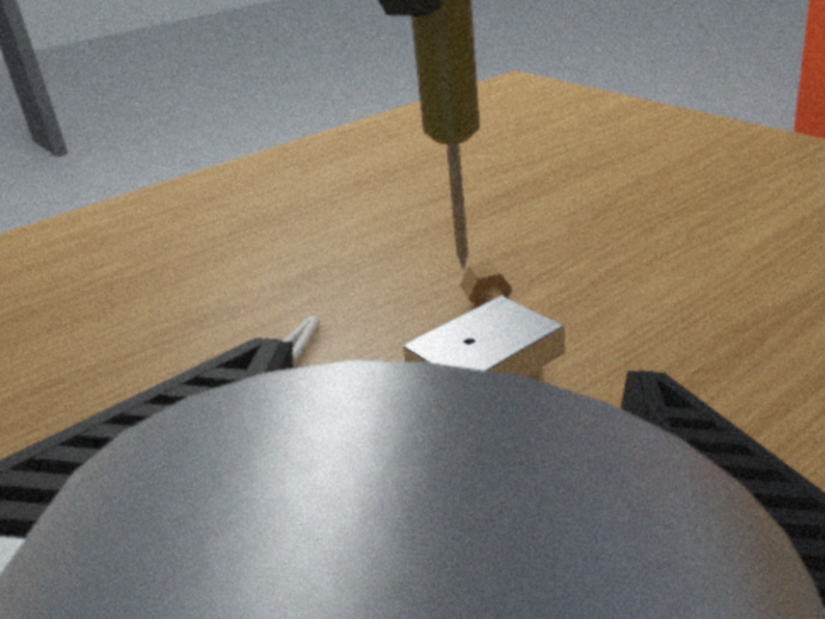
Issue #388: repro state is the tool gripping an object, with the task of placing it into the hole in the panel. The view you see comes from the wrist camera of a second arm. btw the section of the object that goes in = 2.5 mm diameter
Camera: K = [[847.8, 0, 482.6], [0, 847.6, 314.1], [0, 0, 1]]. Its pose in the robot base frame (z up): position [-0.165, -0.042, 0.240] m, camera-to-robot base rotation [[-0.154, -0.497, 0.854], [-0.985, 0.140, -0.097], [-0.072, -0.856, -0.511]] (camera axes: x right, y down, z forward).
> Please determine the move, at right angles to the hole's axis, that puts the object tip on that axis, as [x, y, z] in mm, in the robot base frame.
[-1.4, 0.4, 0.0]
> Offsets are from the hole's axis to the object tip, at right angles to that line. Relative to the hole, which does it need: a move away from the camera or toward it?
toward
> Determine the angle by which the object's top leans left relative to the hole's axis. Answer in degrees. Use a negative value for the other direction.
0
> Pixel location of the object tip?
x=463, y=270
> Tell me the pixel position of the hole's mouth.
x=469, y=341
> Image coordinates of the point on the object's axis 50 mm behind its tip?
x=441, y=16
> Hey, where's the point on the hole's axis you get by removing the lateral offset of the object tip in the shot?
x=462, y=273
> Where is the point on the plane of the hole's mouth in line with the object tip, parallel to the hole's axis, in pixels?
x=470, y=337
